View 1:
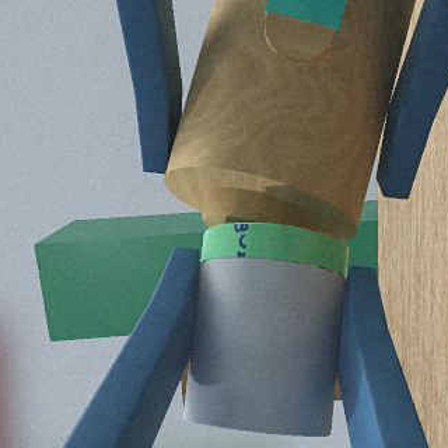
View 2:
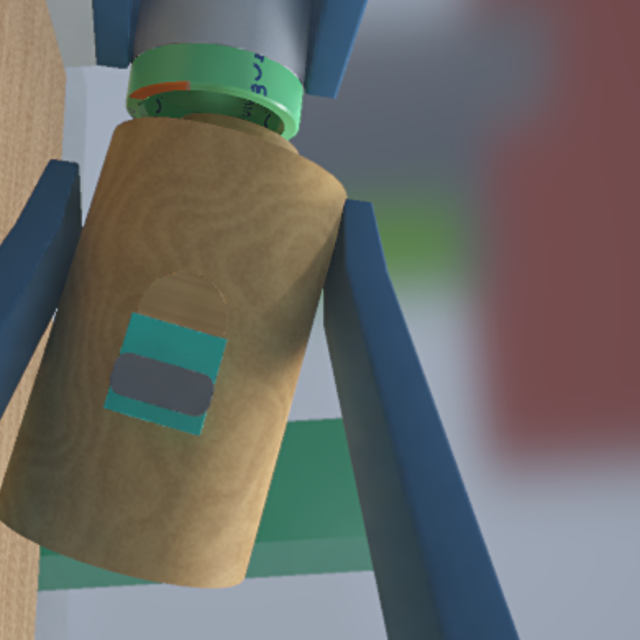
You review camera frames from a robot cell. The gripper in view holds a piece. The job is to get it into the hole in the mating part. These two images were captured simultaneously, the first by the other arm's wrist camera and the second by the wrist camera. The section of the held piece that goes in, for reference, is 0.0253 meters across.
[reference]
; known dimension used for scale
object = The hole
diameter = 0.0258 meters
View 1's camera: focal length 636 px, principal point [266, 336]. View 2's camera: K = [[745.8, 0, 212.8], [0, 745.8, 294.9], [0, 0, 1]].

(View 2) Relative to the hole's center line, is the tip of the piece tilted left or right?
Right
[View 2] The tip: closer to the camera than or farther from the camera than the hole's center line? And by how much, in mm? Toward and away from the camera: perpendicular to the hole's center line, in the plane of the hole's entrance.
3.7 mm farther
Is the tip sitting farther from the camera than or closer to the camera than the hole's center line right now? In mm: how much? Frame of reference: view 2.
3.7 mm farther
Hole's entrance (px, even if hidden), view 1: [276, 241]
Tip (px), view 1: [253, 234]
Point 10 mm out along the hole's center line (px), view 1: [281, 198]
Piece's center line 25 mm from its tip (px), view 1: [280, 133]
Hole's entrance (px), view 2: [211, 120]
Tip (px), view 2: [237, 141]
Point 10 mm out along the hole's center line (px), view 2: [204, 171]
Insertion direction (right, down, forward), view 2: [0.13, -0.98, 0.13]
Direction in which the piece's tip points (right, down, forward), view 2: [0.28, -0.95, 0.12]
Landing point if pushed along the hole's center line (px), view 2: [239, 131]
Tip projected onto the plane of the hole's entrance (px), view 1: [252, 242]
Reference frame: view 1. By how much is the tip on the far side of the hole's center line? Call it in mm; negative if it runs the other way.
3.7
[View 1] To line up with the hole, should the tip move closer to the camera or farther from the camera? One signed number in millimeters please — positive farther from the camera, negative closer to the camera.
-3.7
